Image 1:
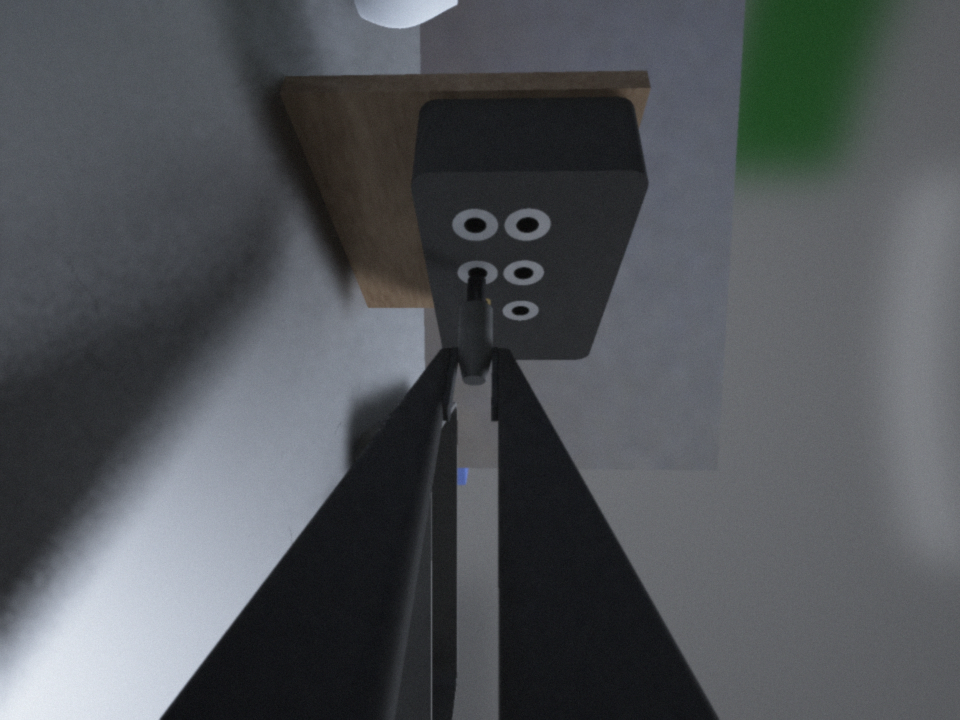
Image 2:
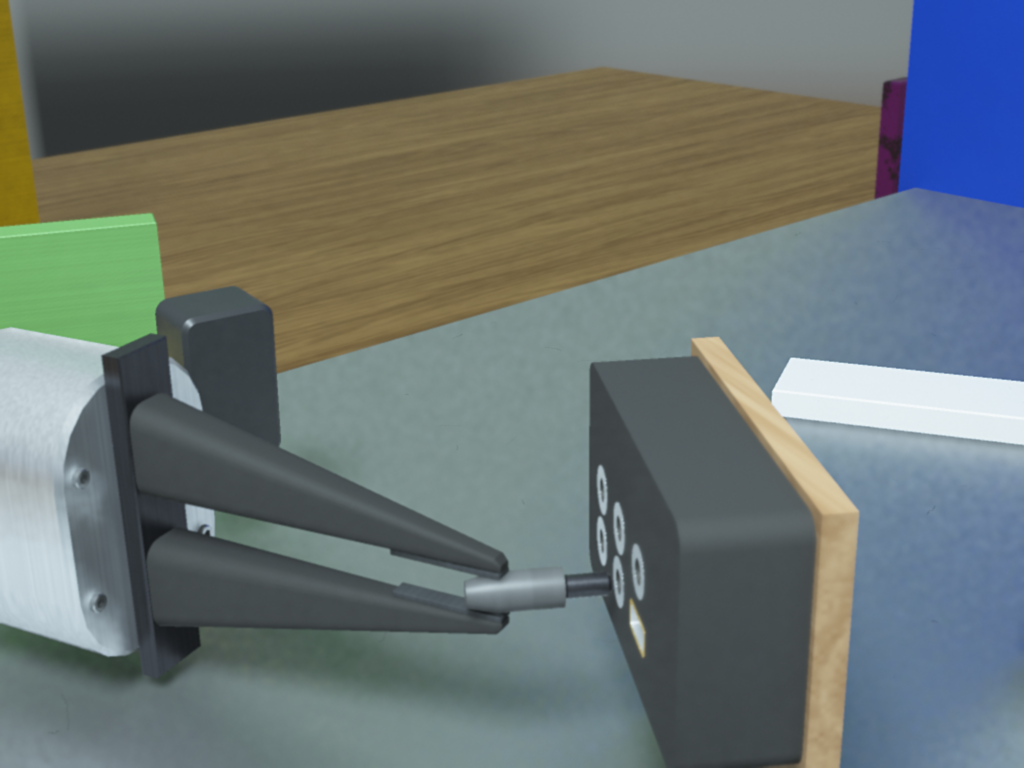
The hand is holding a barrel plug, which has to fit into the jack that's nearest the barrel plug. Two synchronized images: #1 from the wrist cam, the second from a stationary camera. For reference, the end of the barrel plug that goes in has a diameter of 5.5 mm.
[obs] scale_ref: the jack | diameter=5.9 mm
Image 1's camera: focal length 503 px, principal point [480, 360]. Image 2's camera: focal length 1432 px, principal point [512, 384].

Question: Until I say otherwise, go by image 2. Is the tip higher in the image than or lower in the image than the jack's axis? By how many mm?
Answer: lower, 0.2 mm
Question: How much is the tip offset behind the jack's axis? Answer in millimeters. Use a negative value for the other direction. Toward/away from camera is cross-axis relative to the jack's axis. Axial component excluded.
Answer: 0.1
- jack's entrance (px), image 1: [477, 273]
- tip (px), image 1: [476, 278]
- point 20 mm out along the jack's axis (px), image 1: [476, 331]
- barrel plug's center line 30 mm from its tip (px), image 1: [474, 369]
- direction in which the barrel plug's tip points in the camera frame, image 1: [0.02, -0.89, 0.46]
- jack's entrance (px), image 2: [618, 581]
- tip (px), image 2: [610, 583]
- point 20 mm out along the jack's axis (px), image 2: [531, 588]
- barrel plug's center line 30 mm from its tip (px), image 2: [479, 593]
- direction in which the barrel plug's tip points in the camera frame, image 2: [0.99, -0.06, 0.11]
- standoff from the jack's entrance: 1.9 mm
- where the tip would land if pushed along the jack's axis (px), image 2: [618, 582]
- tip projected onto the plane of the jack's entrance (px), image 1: [477, 273]
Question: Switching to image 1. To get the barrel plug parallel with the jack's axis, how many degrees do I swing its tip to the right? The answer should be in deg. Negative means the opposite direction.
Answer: 0
